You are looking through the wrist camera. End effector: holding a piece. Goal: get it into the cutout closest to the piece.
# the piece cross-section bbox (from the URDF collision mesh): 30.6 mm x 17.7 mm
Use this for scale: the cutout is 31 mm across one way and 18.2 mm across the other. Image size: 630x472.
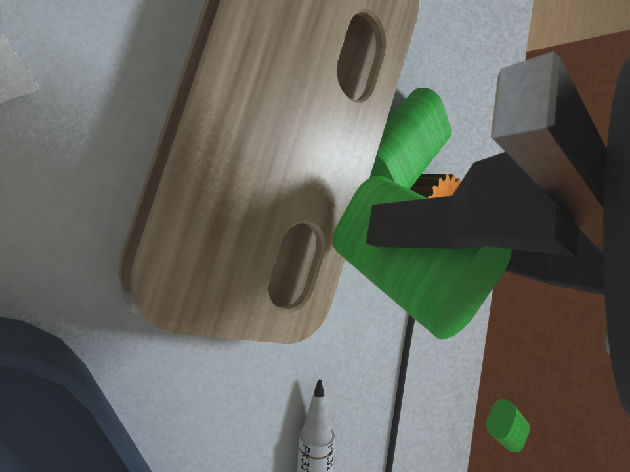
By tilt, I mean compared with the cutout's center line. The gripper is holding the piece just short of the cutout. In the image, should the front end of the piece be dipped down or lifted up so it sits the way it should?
down

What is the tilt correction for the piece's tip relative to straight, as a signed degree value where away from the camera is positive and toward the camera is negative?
-2°

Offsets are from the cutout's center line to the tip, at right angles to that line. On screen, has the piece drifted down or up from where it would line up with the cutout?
Up

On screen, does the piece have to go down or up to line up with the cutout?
Down

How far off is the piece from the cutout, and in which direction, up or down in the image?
22 mm up

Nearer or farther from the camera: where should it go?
nearer
